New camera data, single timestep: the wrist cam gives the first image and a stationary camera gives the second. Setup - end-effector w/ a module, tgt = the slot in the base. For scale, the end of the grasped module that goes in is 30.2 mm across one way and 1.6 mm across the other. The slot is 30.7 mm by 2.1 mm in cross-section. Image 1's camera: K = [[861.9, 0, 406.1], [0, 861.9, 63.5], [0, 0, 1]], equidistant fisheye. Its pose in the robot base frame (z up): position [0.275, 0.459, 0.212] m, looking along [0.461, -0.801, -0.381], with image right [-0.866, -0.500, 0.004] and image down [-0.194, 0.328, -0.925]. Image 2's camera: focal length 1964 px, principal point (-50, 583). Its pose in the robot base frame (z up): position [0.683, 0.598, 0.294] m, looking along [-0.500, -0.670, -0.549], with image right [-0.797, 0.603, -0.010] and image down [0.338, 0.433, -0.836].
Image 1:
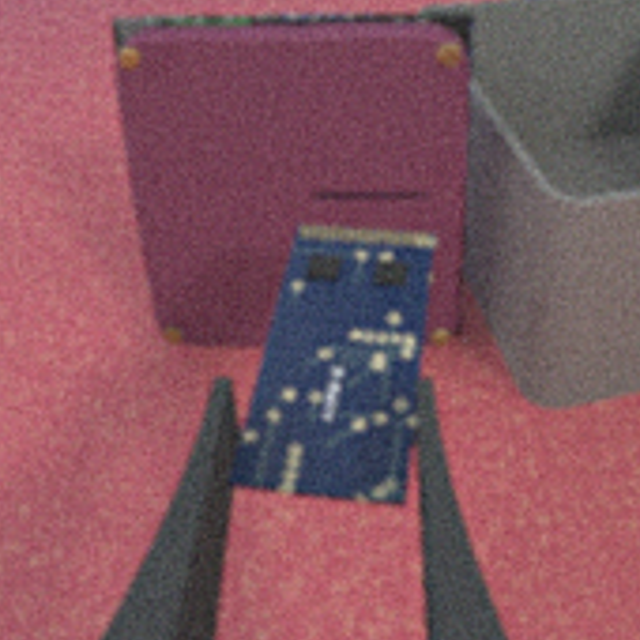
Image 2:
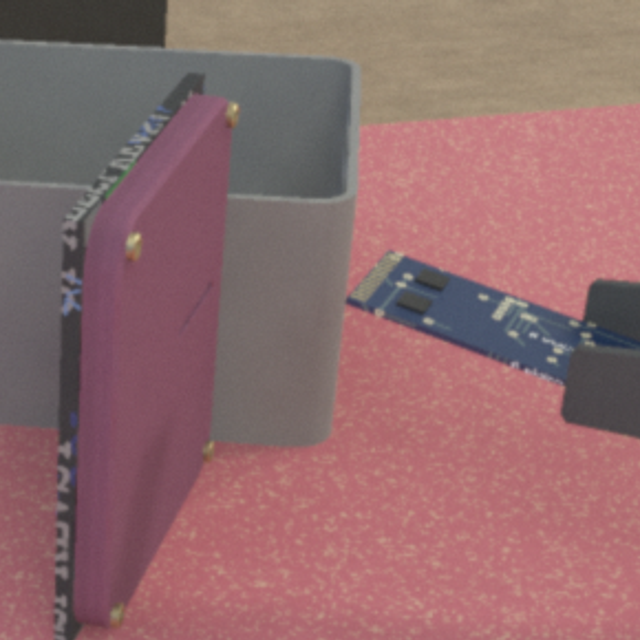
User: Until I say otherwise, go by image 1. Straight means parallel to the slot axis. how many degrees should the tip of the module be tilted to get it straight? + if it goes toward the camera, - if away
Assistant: -10°
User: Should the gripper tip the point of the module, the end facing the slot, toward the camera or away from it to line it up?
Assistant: Away from it
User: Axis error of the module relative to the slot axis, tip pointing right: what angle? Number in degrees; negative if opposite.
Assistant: 7
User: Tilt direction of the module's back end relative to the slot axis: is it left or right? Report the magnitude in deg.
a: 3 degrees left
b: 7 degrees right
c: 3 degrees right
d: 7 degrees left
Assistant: d
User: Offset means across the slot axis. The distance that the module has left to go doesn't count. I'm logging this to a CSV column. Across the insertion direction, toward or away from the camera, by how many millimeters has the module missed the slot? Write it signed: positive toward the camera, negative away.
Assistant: 14.5
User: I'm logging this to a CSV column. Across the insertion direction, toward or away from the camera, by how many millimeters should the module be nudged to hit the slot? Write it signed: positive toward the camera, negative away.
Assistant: -14.5
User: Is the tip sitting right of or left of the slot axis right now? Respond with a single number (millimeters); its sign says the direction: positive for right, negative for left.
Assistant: -0.8
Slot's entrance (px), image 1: (369, 196)
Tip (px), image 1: (366, 231)
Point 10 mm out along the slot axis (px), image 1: (369, 216)
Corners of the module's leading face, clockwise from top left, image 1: (298, 224), (435, 233), (434, 238), (298, 229)
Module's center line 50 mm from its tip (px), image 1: (330, 420)
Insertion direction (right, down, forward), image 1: [-0.03, -0.38, 0.92]
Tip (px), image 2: (366, 275)
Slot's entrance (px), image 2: (196, 308)
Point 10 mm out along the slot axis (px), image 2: (237, 314)
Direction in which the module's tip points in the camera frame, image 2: [-0.87, -0.39, 0.30]
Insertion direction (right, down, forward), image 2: [-0.93, -0.19, 0.31]
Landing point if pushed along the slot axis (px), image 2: (199, 252)
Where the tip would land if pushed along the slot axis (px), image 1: (367, 148)
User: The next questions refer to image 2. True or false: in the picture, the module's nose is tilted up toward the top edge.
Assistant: True
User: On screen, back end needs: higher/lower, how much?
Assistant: Higher, 12°
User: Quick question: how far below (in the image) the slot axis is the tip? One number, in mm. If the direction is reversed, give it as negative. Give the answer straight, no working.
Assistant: -13.0
